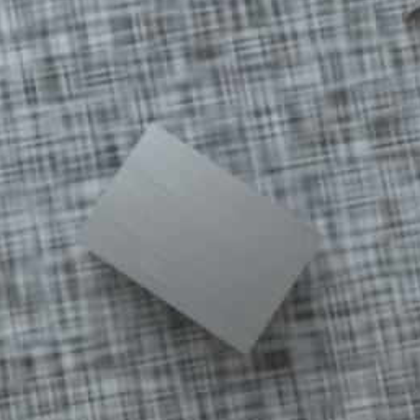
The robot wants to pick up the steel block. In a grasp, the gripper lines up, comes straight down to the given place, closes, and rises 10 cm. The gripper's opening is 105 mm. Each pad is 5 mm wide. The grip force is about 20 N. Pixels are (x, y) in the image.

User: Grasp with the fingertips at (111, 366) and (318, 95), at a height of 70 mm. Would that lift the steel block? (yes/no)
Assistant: no
